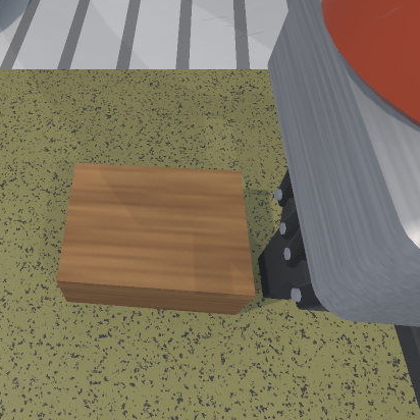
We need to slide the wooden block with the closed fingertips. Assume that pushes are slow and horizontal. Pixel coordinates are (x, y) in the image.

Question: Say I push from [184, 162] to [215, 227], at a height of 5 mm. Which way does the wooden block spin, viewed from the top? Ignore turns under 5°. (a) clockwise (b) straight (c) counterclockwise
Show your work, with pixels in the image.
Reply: In the image, it goes mostly down.
The center of mass is at [153, 236]. Projected to the push's height, it's at [151, 245].
The push's line passes right of the center of mass.
Pushing down, right of the center of mass, turns it clockwise.
Answer: a
